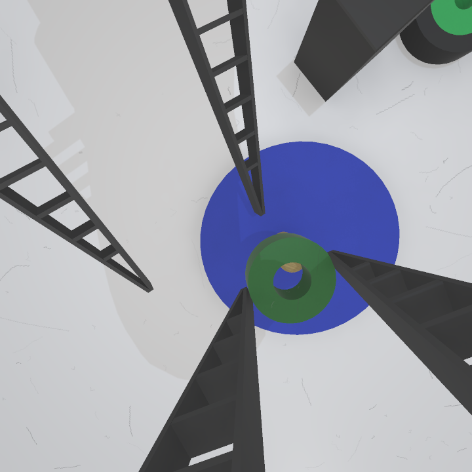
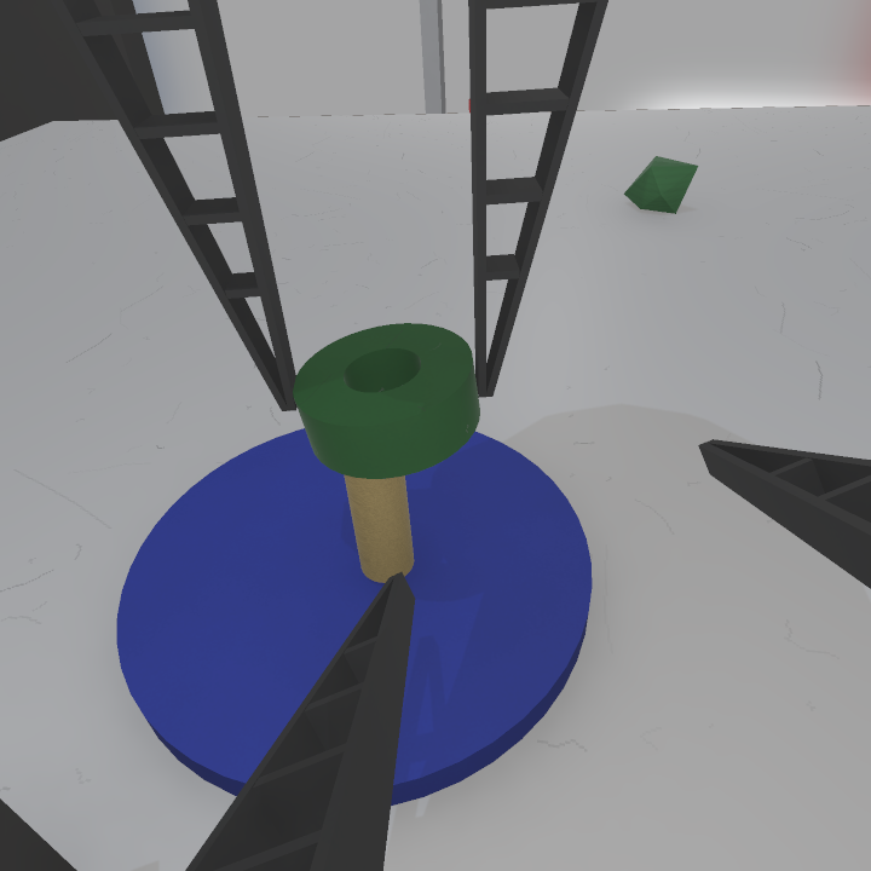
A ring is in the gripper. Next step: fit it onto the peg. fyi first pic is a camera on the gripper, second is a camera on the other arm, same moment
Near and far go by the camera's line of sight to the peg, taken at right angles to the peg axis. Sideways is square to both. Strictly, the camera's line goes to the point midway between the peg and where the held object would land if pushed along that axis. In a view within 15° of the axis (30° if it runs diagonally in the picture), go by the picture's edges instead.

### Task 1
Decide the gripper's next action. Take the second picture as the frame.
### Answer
Tilt the ring's back end 6° right, pivoting on its leading end. Shift the ring 6 mm left and 2 mm toward the camera. Then slide it straight on.
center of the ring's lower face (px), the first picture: [285, 272]
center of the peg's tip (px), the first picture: [292, 259]
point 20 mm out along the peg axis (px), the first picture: [299, 272]
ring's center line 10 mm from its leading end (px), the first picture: [290, 278]
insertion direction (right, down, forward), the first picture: [0.04, -0.19, 0.98]
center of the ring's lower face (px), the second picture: [395, 421]
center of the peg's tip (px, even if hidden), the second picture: [370, 446]
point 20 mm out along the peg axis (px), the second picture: [359, 374]
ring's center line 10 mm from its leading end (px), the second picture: [386, 385]
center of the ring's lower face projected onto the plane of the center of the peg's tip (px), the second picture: [396, 436]
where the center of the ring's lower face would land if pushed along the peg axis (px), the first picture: [284, 269]
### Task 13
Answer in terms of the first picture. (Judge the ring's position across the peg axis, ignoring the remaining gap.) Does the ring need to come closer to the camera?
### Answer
Yes.
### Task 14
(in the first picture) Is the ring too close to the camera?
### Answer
No.
